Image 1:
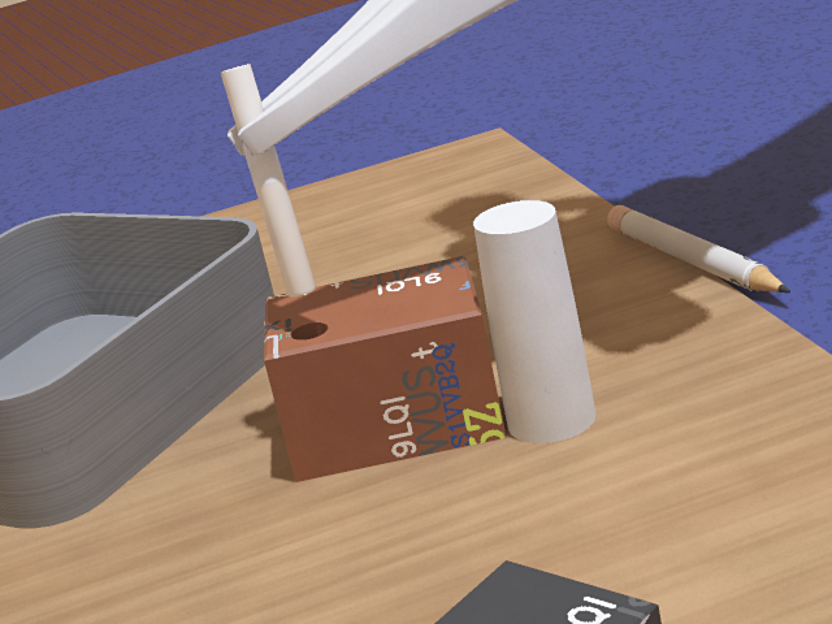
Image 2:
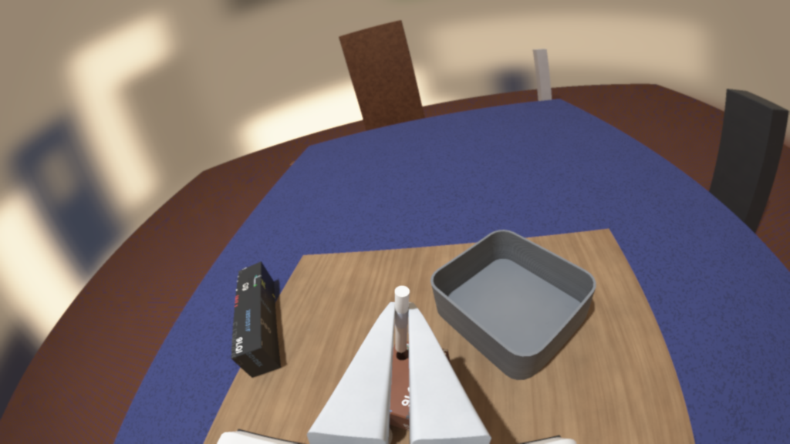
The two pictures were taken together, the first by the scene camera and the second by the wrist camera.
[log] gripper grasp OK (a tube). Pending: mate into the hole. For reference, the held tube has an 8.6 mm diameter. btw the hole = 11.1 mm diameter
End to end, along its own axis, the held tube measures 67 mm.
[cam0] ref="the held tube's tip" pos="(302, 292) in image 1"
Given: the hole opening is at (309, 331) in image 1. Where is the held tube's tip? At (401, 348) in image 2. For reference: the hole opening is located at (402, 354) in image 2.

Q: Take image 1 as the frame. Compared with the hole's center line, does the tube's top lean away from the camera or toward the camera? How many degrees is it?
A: 13 deg away

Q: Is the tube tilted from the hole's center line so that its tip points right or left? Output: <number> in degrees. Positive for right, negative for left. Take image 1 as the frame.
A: +3

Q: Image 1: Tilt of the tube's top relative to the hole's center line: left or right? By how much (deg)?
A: 3 deg left
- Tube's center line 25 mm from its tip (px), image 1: (277, 209)
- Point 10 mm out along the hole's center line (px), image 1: (301, 300)
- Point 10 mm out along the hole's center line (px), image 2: (399, 348)
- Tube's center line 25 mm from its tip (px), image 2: (401, 330)
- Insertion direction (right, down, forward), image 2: [0.24, 0.81, 0.53]
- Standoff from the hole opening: 12 mm
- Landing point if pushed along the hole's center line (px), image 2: (404, 355)
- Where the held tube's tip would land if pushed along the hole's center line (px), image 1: (311, 328)
